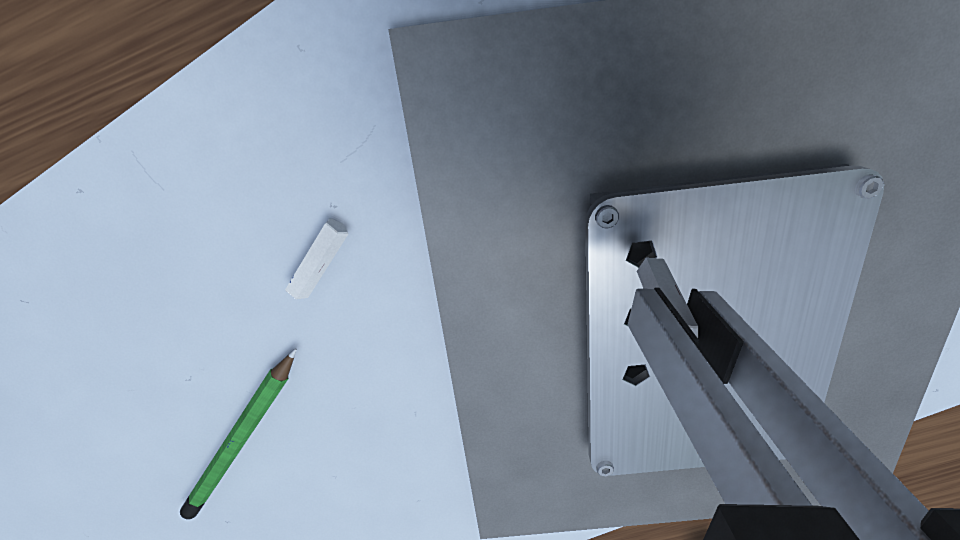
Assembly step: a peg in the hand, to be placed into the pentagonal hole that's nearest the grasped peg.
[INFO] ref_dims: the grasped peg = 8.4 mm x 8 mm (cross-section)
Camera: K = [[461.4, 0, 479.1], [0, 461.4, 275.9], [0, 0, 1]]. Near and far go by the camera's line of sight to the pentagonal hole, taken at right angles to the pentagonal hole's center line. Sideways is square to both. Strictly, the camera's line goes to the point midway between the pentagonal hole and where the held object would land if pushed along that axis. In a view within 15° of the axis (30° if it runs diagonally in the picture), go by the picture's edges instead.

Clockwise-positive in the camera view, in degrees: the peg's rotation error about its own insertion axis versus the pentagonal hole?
10°
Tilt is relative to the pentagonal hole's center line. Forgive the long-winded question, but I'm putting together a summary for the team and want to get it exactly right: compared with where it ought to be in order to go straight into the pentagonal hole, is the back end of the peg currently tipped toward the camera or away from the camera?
Away
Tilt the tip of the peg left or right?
Left
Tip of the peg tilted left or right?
Right
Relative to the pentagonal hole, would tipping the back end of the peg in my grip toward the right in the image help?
Yes
